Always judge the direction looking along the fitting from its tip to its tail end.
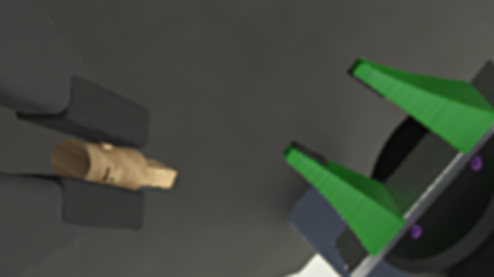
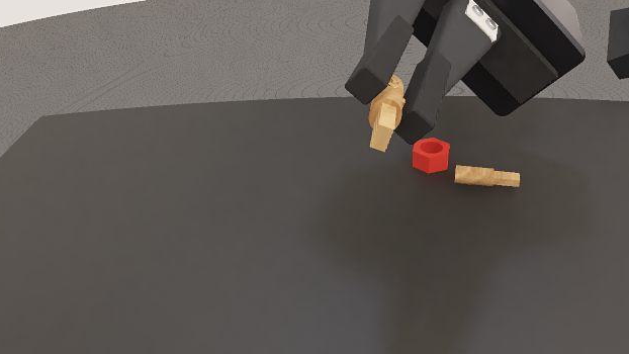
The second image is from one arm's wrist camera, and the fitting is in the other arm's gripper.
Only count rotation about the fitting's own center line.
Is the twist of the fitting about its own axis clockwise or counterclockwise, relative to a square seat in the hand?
counterclockwise
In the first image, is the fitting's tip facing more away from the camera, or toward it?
away
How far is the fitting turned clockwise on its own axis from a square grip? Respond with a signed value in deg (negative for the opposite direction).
-22.8
